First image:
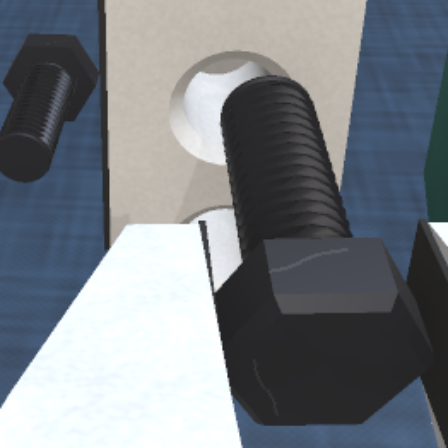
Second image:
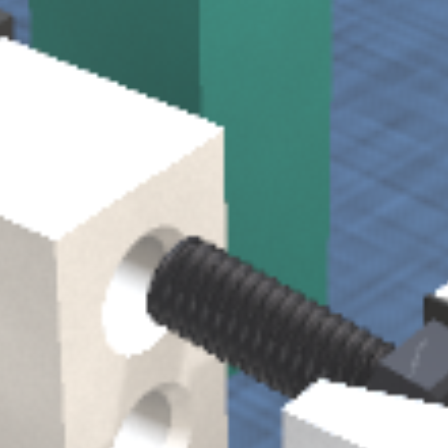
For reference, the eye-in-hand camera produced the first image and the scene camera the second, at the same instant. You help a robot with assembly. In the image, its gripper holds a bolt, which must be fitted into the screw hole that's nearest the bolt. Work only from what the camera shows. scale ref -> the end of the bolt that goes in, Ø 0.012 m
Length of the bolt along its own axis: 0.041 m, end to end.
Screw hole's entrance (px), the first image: (233, 110)
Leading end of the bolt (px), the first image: (266, 112)
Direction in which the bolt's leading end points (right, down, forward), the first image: [-0.01, -0.65, 0.76]
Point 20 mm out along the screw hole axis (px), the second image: (279, 350)
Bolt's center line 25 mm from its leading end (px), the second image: (340, 371)
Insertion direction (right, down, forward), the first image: [0.01, -0.55, 0.84]
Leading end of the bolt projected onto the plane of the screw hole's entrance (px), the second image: (169, 275)
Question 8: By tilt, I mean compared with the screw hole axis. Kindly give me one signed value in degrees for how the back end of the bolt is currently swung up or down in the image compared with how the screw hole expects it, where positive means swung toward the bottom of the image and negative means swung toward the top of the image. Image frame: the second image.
+5°
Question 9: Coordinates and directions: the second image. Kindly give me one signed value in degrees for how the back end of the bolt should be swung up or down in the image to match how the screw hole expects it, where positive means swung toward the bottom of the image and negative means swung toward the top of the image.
-5°
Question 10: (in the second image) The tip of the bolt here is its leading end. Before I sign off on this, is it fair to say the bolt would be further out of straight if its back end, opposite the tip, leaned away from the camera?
Yes
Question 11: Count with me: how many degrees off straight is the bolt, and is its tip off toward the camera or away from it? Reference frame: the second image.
6 degrees, toward the camera.
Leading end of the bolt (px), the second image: (174, 277)
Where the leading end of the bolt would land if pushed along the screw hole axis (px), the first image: (265, 109)
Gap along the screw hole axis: 0.09 cm
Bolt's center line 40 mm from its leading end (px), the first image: (322, 363)
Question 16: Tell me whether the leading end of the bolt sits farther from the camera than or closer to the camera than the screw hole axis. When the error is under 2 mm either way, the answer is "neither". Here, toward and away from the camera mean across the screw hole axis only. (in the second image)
Farther
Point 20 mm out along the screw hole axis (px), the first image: (250, 197)
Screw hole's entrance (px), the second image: (147, 291)
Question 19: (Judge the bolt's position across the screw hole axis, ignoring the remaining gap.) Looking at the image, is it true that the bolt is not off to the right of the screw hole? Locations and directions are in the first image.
No
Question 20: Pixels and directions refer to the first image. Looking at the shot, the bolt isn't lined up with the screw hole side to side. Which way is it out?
Right
